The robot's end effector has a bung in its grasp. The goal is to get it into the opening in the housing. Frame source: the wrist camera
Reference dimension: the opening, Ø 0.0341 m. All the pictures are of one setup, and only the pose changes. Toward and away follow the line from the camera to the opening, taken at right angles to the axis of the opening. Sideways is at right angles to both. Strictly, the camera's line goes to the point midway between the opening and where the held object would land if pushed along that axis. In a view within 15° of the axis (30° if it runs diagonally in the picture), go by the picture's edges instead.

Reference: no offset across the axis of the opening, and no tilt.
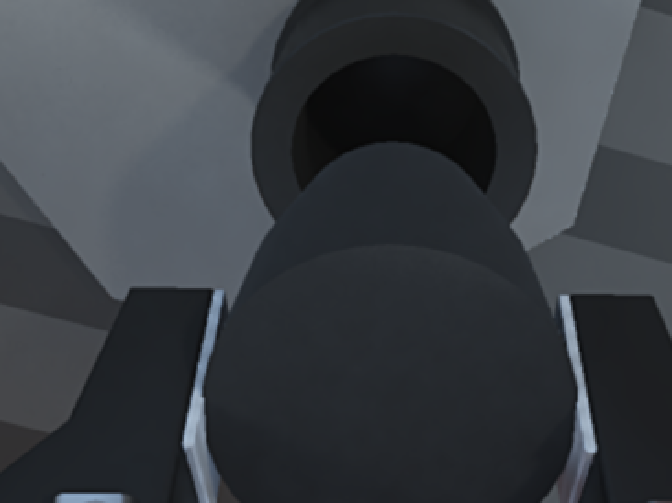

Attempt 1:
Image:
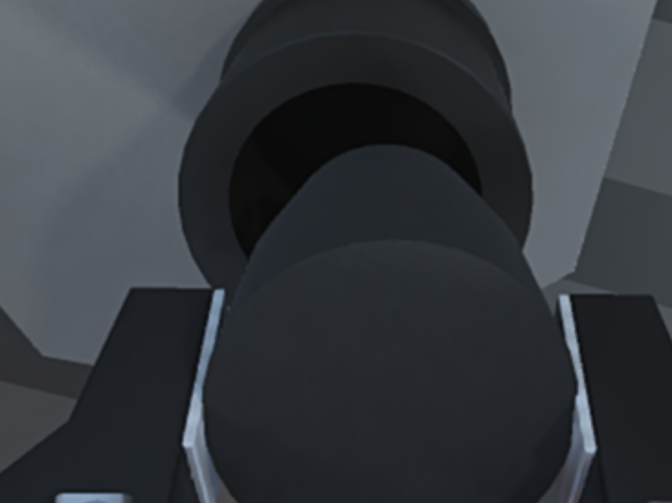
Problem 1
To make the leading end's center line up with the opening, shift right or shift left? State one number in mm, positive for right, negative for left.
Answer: -4.2

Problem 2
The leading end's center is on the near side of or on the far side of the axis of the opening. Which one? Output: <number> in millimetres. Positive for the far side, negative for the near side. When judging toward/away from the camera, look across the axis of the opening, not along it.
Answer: +4.1

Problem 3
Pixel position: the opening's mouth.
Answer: [355, 203]

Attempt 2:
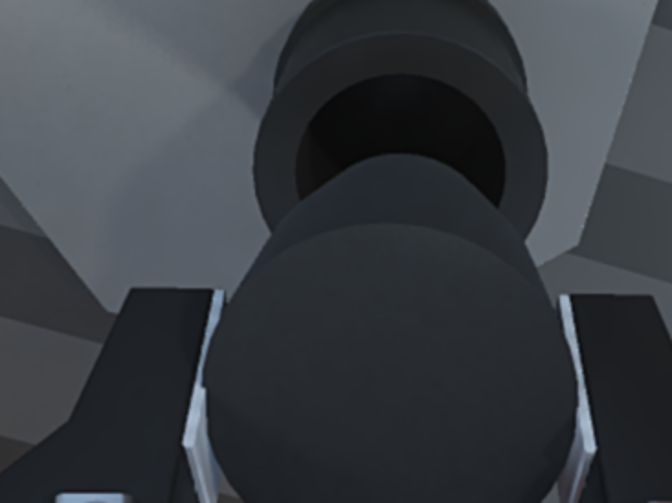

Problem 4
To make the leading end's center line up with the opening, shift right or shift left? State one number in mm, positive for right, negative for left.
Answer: 0.0

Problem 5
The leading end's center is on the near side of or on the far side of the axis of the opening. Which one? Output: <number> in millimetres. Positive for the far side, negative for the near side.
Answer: +0.2

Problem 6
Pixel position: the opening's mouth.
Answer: [400, 174]

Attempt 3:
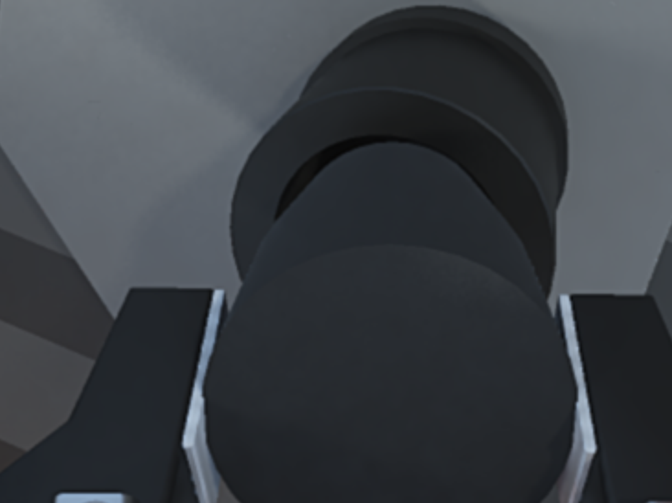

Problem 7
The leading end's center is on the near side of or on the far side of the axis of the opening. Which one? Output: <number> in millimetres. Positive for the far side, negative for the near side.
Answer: -5.8

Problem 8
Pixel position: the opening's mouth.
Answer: [387, 247]

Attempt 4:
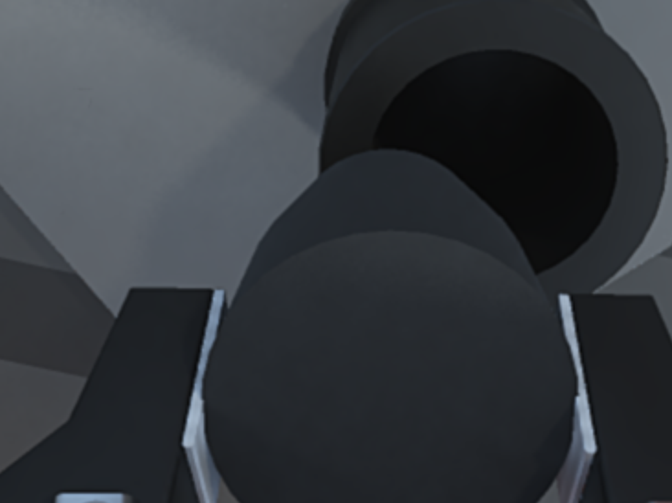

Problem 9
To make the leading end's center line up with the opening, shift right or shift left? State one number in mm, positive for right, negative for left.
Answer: +15.5

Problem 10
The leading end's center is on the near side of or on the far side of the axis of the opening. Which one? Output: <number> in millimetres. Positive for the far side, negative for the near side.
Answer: +6.9

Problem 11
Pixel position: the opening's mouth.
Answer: [493, 170]

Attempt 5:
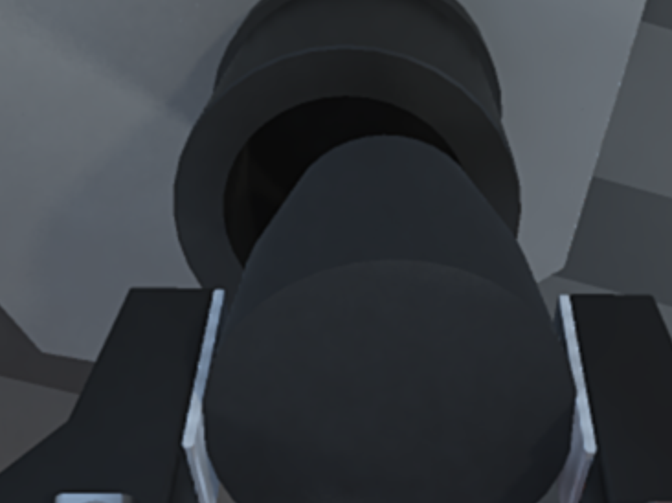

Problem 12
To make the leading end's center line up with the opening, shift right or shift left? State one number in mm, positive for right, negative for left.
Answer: -5.1

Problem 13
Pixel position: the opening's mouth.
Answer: [347, 212]

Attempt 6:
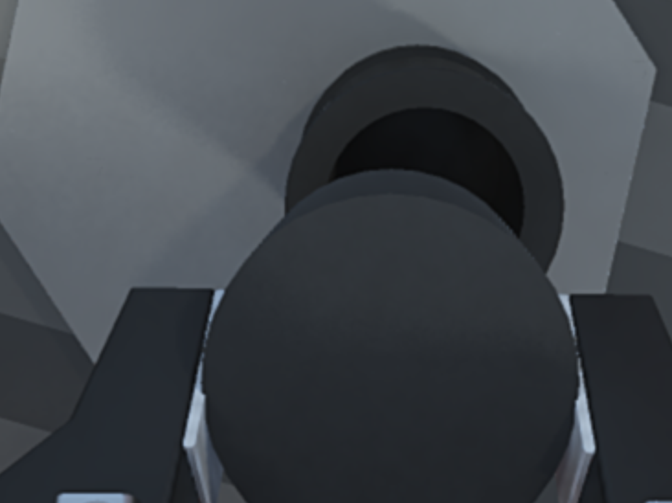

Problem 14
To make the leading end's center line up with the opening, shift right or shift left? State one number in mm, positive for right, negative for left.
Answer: +5.4

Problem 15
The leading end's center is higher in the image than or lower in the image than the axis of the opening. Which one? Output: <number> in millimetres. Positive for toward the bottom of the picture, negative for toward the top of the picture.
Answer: +1.6

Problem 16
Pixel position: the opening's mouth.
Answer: [424, 207]

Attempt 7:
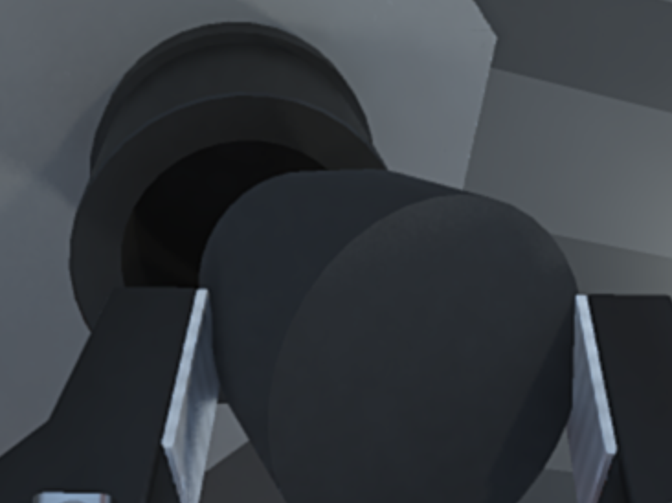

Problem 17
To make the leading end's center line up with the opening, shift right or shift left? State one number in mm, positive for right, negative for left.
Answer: -6.5

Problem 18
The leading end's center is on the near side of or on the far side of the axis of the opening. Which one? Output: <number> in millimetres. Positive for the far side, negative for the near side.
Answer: -1.6

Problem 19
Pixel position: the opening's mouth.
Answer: [244, 254]
